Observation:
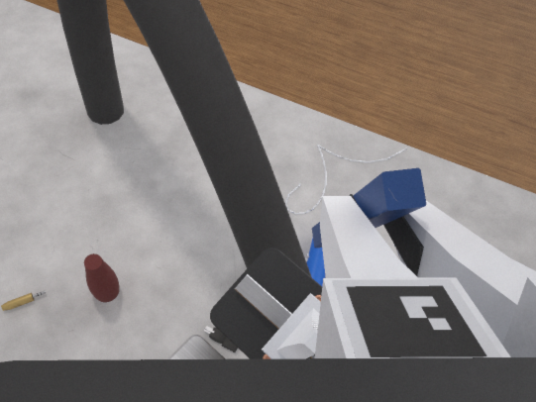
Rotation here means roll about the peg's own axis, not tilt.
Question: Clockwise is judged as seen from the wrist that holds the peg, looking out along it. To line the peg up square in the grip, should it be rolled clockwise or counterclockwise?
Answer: Clockwise
